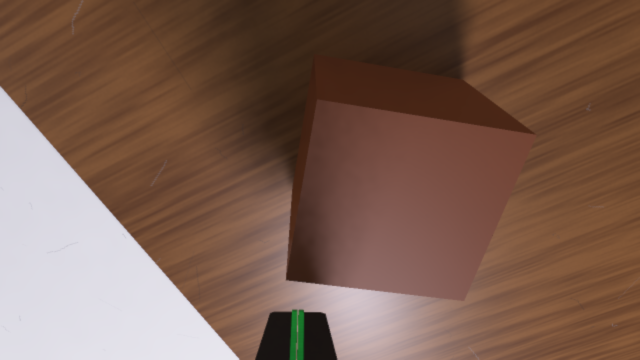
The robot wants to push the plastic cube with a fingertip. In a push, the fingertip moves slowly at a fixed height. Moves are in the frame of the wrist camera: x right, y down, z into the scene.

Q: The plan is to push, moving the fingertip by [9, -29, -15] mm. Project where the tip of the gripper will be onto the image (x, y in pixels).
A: [327, 228]

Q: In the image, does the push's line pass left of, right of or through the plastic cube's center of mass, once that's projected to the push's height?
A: Left of it

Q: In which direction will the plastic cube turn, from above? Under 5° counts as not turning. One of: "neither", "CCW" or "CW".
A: CW
